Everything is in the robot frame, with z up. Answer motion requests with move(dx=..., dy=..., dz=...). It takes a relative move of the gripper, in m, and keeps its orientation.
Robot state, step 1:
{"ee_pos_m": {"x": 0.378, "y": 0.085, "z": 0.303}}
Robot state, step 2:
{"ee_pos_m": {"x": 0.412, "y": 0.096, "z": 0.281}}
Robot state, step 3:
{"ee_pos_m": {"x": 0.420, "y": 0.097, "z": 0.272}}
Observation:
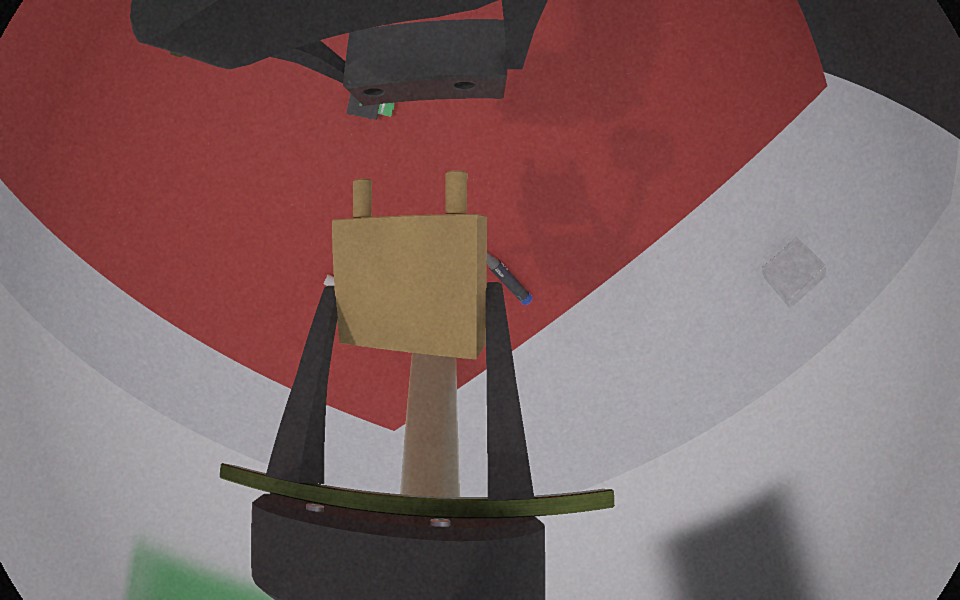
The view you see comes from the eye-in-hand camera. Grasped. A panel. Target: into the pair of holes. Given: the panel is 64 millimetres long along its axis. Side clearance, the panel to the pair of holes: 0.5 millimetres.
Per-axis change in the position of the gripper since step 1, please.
{"x": 0.042, "y": 0.012, "z": -0.031}
